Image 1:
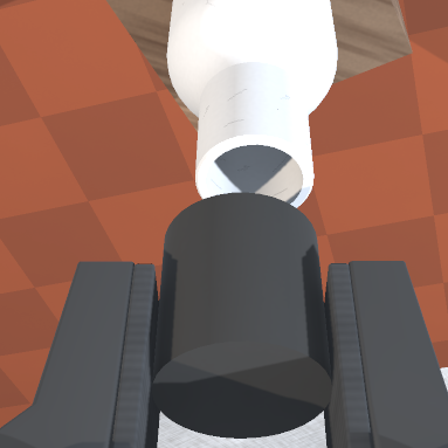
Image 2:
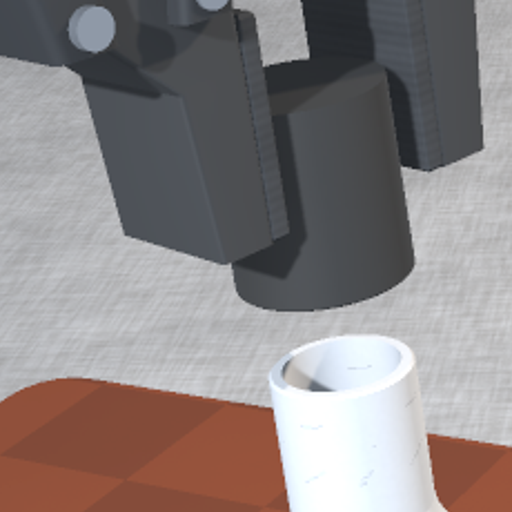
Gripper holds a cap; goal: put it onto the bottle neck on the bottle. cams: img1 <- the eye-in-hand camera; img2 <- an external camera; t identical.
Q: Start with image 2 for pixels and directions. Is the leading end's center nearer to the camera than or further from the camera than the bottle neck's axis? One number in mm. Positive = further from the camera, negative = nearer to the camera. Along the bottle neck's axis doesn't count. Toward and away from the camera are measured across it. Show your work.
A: Image 2: leading end at (325, 275), bottle neck at (341, 364)
Image 1: leading end at (240, 245), bottle neck at (254, 181)
Let g be the gap along the axis, d the offset away from image 2's camera, and s the offset to the right in image 2
s ≈ -0.2 mm
In image 2 it looks 10.5 mm out along the axis: 0.91 g + 0.41 d = 10.5
In image 1 it looks -2.1 mm across the axis (right is positive): -0.64 d - 0.77 s = -2.1
Solving: g = 10.0 mm, d = 3.5 mm
Final answer: 3.5
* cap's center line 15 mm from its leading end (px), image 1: (241, 334)
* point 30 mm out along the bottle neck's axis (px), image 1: (257, 354)
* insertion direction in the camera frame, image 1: [0.00, -0.70, 0.72]
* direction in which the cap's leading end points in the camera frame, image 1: [-0.01, -0.70, 0.71]
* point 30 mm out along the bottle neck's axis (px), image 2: (303, 122)
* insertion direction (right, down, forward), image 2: [0.14, 0.96, 0.25]
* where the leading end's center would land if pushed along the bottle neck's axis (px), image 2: (337, 352)
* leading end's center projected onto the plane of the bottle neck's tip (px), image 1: (240, 196)
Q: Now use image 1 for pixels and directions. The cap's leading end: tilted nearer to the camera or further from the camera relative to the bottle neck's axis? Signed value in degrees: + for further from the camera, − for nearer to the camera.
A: 0
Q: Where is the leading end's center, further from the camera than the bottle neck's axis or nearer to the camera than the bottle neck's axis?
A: further
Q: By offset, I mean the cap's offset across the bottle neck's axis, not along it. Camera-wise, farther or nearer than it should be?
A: Farther
